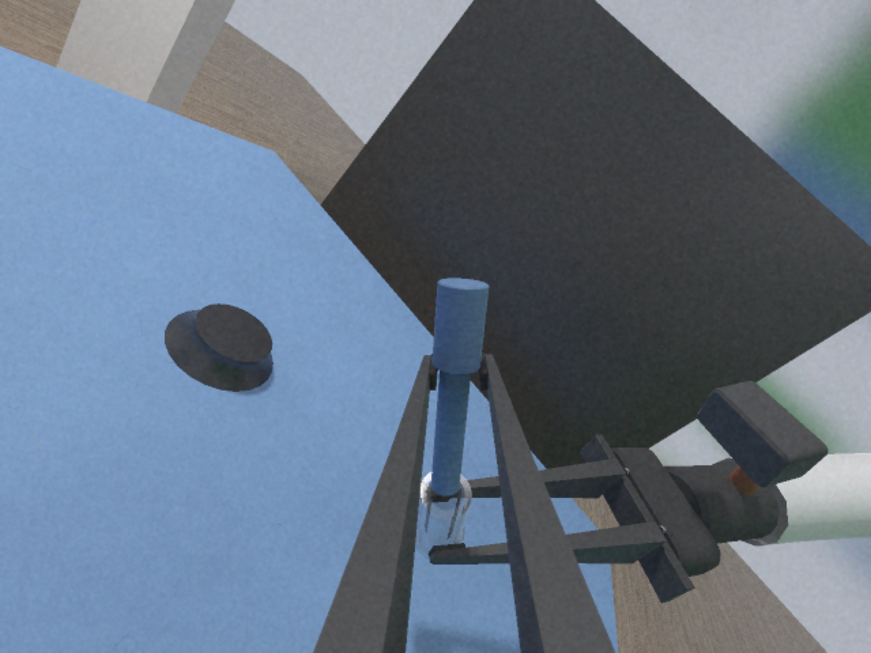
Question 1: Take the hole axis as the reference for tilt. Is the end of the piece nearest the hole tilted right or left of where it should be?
right

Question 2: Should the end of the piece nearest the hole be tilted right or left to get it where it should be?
left

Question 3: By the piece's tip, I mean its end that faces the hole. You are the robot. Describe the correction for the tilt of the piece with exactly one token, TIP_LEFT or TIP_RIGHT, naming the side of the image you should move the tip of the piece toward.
TIP_LEFT

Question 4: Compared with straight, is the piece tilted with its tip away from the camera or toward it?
It's tilted with its tip toward the camera.

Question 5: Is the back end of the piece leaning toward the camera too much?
No

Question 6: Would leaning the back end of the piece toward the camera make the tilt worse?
No
